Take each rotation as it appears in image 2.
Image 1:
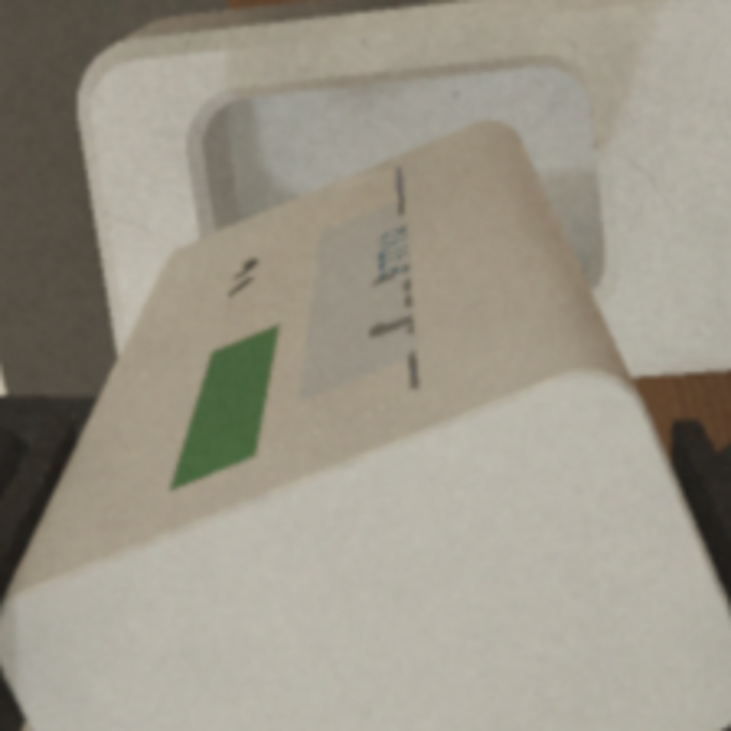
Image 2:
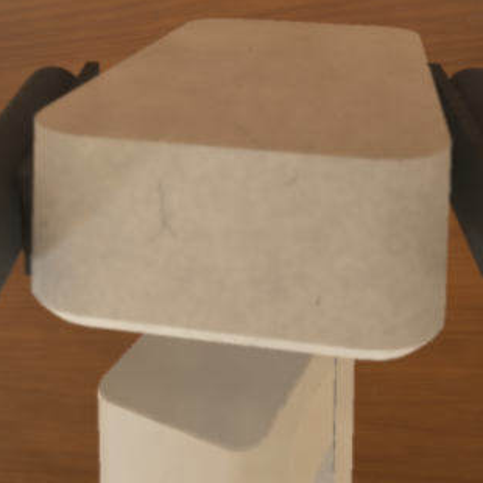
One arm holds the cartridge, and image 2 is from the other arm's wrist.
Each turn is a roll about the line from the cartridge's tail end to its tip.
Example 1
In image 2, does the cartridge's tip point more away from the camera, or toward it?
toward
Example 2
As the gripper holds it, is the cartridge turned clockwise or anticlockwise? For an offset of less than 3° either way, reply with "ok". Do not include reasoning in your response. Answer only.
clockwise
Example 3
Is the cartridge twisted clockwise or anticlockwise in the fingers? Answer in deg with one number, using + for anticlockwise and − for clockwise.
-24
